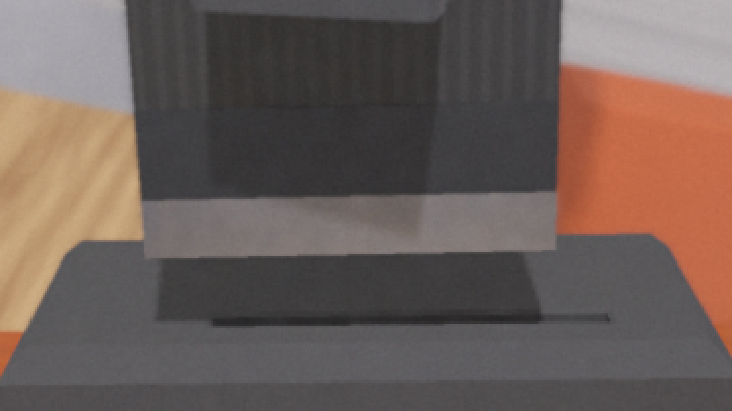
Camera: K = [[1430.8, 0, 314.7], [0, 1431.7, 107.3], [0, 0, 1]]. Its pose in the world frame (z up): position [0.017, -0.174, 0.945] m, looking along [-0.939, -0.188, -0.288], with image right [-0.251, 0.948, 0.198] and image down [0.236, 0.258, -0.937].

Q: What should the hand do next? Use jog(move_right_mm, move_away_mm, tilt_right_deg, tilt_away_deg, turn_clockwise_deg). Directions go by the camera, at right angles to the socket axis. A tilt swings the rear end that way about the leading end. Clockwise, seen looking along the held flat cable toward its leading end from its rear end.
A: jog(3.9, 4.3, 0, 5, 0)
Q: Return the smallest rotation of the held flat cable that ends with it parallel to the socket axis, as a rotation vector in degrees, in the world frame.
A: [1, -5, -1]
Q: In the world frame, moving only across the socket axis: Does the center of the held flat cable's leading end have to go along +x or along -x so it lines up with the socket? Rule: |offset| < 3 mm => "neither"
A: -x
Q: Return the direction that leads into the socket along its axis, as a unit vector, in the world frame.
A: [-0.04, 0.22, -0.97]
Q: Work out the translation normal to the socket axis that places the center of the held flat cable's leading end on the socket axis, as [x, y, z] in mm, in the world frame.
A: [-5.0, 2.8, 0.8]
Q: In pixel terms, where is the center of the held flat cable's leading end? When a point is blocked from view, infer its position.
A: x=349, y=251
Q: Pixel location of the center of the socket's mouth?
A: x=409, y=317
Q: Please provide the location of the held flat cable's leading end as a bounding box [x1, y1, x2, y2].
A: [149, 244, 551, 258]
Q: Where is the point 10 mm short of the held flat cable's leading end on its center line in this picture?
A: x=345, y=103
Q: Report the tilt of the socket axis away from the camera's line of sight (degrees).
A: 65.6°
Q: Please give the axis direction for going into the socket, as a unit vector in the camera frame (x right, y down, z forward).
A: [0.02, 0.96, 0.28]
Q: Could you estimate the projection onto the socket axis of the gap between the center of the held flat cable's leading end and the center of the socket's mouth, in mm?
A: 6.5 mm
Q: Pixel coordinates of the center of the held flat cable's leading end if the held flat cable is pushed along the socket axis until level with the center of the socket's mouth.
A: x=351, y=345
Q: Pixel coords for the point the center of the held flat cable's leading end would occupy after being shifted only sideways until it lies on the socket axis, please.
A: x=409, y=226
